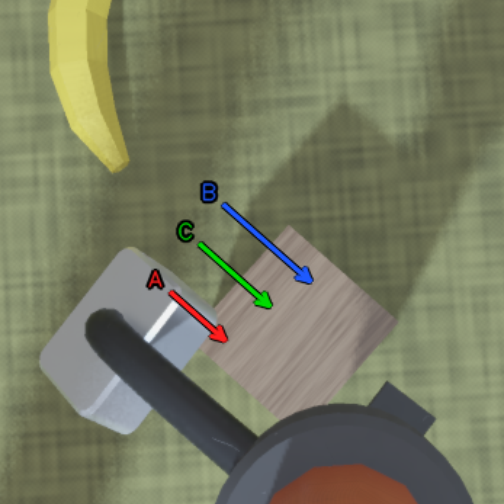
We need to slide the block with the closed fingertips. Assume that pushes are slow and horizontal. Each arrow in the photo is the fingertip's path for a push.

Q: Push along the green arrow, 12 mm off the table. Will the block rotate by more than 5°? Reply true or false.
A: false
